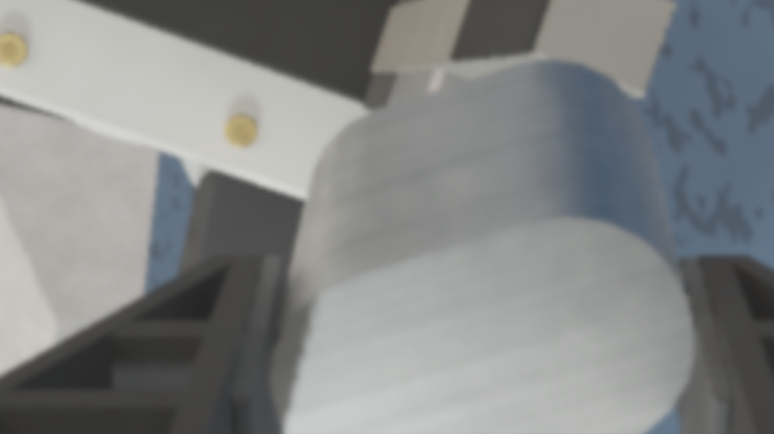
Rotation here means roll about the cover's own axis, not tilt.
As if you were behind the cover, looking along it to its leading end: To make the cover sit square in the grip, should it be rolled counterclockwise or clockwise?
Clockwise

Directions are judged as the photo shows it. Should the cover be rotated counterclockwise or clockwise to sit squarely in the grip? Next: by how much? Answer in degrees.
Clockwise, 19°
